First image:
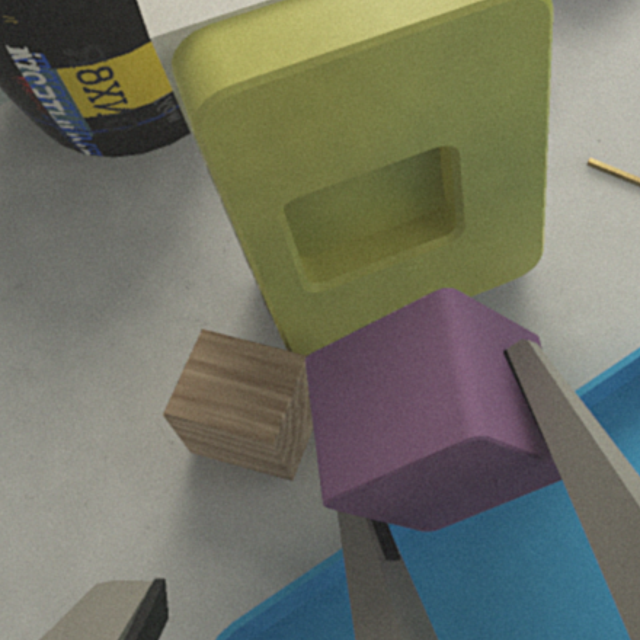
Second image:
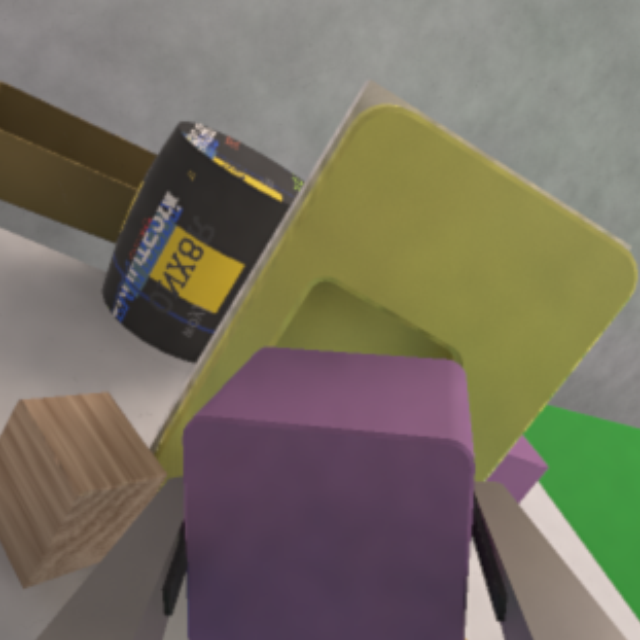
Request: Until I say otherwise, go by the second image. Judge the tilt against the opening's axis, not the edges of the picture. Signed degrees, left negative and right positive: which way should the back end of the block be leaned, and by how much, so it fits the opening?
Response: +9°
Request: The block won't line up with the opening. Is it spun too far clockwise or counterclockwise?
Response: It's spun 31° too far counterclockwise.
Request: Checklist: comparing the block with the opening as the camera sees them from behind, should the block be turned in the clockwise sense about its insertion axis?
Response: Yes
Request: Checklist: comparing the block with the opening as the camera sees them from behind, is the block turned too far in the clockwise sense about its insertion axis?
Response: No
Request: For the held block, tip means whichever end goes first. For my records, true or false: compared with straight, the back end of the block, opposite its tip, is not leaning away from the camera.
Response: True
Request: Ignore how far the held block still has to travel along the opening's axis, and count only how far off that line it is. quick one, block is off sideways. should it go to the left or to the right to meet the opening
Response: to the left
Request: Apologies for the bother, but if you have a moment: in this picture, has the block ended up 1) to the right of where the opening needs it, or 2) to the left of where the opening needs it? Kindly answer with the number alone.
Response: 1
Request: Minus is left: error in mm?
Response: 1.0 mm
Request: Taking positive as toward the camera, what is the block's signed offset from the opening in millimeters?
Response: +5.8 mm
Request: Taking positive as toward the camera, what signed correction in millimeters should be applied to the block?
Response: -5.8 mm
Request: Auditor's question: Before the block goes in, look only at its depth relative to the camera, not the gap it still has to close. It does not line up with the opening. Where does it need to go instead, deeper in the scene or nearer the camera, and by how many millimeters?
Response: Deeper in the scene, 5.8 mm
